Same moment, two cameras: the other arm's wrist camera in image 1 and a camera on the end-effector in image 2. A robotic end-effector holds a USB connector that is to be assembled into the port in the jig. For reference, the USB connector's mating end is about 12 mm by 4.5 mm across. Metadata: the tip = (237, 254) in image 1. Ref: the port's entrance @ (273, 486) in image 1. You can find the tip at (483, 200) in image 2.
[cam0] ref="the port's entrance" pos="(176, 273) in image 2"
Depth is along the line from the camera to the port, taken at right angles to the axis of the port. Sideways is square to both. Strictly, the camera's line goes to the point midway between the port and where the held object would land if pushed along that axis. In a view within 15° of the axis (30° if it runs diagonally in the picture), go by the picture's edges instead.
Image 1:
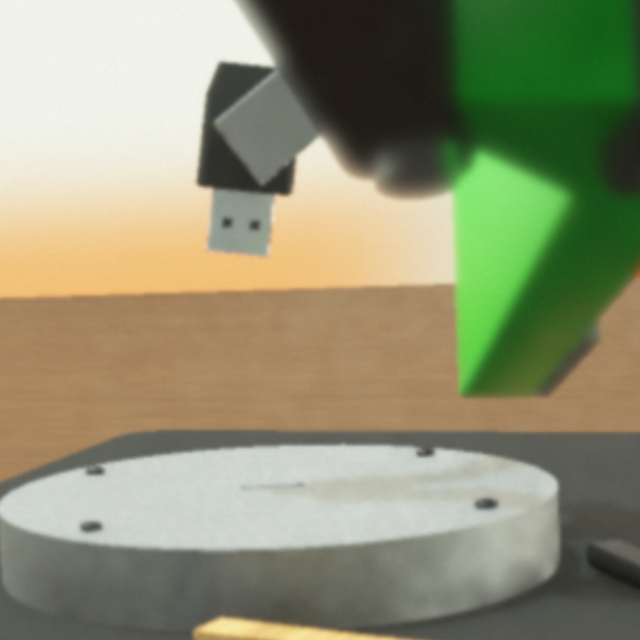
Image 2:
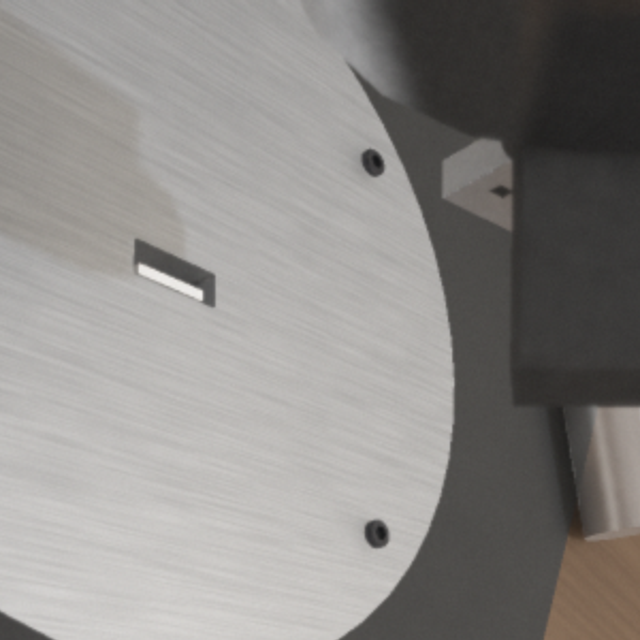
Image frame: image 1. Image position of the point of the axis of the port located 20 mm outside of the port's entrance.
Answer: (268, 384)

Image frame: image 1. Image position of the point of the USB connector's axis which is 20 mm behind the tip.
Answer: (248, 149)

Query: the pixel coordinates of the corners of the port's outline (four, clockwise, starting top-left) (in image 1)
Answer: (240, 486), (303, 482), (306, 486), (242, 490)

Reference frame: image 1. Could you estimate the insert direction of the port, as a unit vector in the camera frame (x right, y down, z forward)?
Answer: [0.05, 0.98, 0.18]

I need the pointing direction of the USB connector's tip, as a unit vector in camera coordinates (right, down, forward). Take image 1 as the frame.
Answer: [-0.10, 0.99, 0.13]

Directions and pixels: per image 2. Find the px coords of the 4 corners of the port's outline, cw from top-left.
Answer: (134, 236), (216, 274), (215, 308), (133, 273)

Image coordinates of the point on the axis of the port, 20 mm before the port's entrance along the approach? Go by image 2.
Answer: (288, 221)

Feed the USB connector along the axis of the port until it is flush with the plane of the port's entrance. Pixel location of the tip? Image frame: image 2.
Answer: (205, 319)

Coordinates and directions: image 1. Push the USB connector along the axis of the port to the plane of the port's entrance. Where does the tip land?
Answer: (247, 483)

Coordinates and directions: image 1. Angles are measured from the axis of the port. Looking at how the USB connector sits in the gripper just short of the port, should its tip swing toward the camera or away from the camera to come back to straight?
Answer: Its tip should swing 3.5° away from the camera.

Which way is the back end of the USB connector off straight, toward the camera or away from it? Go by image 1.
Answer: Away from the camera, by 3.5°.

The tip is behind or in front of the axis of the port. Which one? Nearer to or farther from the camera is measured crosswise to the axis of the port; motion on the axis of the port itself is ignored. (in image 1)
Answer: behind

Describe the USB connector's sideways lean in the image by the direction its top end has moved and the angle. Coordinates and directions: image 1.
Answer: Right, 8.7°

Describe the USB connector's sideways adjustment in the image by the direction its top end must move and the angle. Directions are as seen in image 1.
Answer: Left, 8.7°

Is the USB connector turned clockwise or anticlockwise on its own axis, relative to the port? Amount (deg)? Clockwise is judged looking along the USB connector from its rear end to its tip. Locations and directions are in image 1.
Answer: 0.8° clockwise
